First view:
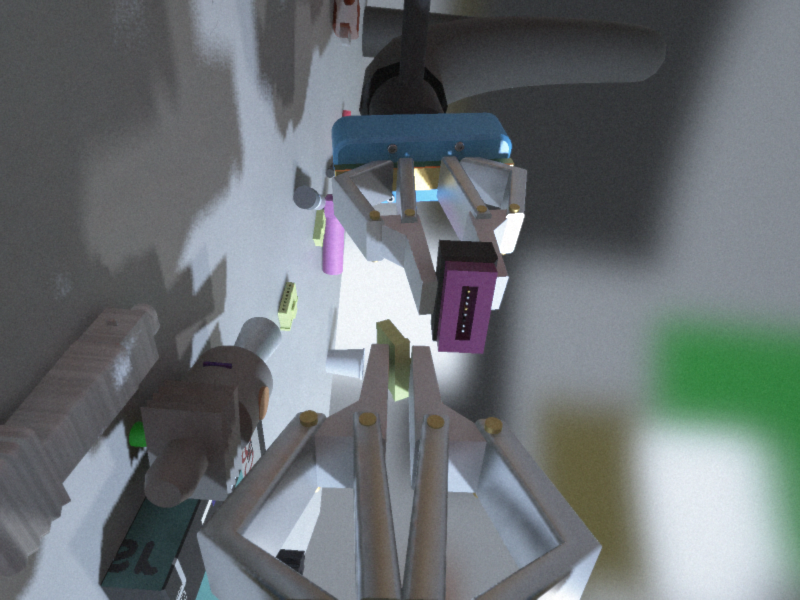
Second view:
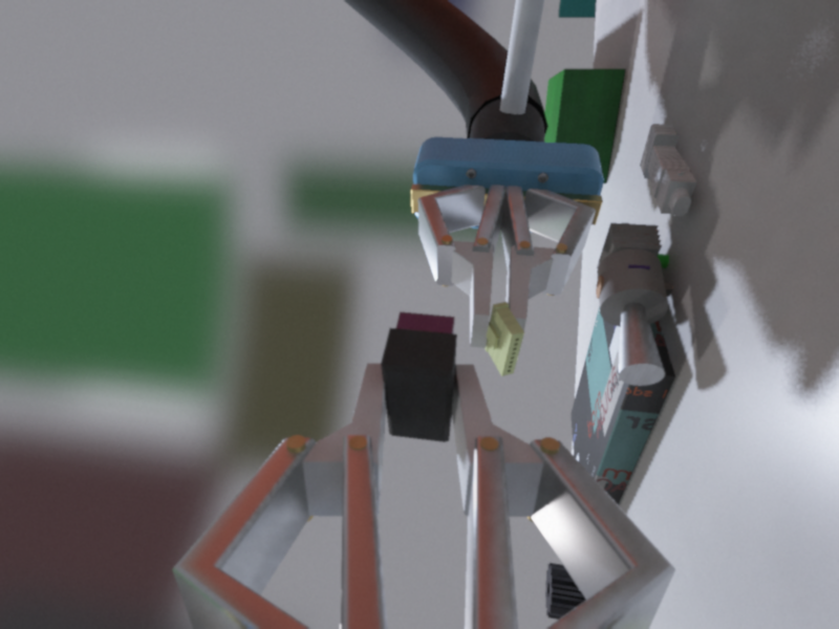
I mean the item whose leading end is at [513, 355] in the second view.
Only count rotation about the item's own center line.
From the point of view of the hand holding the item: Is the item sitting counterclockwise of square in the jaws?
yes

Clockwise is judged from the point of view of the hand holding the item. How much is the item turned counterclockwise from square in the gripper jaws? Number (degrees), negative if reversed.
3

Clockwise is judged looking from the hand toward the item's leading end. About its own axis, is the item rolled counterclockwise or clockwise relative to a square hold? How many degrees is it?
3° counterclockwise
